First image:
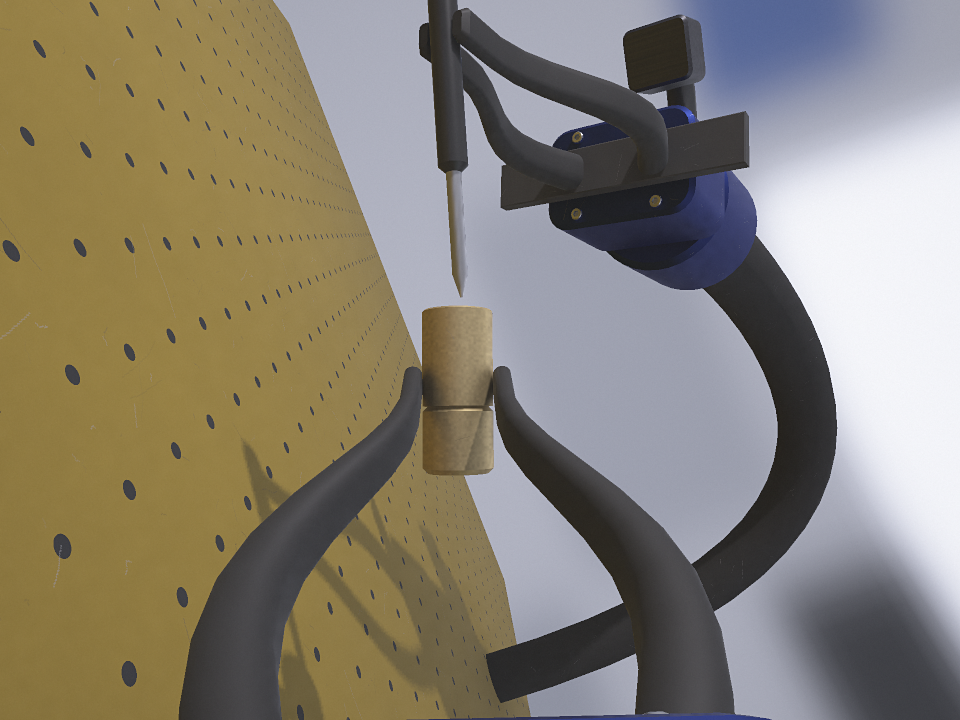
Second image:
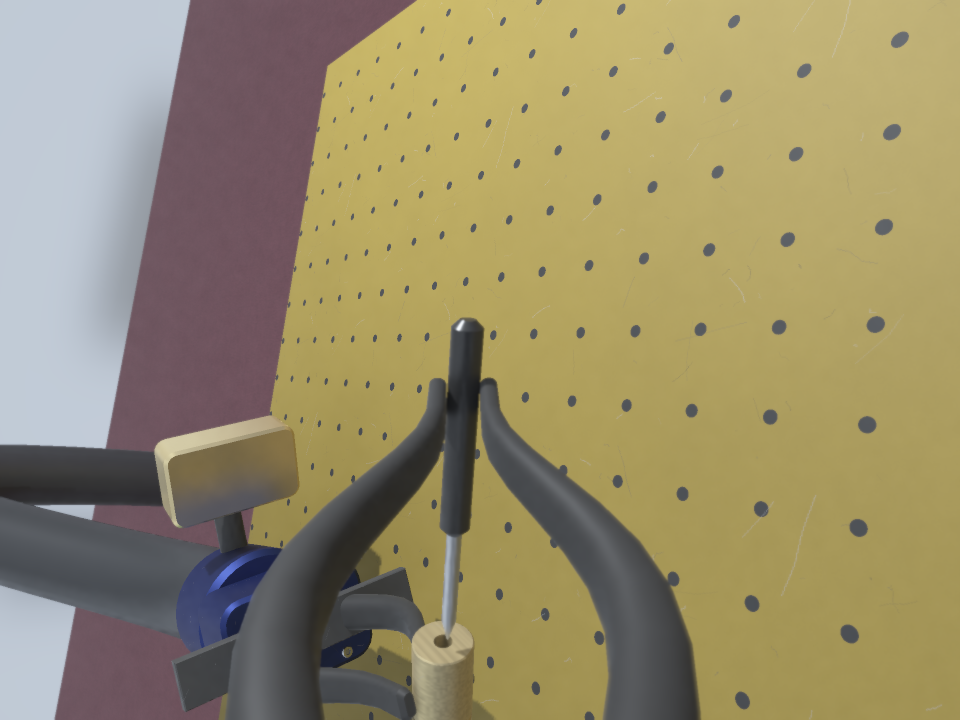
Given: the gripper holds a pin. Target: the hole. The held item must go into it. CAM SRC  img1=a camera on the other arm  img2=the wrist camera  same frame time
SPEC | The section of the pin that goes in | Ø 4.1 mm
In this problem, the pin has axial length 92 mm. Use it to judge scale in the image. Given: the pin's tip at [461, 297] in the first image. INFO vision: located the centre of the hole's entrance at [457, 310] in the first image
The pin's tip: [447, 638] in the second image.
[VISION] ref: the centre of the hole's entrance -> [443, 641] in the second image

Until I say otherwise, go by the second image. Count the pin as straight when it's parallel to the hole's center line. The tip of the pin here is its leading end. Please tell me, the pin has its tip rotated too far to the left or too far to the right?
Too far to the left.

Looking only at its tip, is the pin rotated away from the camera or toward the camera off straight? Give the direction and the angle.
Toward the camera, 2°

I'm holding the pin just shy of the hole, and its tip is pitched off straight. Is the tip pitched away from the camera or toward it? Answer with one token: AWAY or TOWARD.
TOWARD

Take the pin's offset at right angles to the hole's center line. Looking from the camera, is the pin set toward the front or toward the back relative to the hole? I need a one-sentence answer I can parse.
It is set toward the front.

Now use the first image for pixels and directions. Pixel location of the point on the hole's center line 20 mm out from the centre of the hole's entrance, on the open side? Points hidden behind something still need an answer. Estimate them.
[456, 234]

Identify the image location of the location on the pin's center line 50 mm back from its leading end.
[449, 112]

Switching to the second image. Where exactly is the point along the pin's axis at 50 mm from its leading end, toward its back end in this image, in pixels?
[458, 476]

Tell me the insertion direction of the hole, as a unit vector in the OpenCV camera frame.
[-0.03, 0.94, 0.33]

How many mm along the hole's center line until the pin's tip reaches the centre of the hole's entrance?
4.2 mm

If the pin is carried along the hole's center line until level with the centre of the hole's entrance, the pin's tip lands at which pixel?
[447, 650]

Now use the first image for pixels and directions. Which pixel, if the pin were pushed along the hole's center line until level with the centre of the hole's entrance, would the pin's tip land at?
[461, 313]
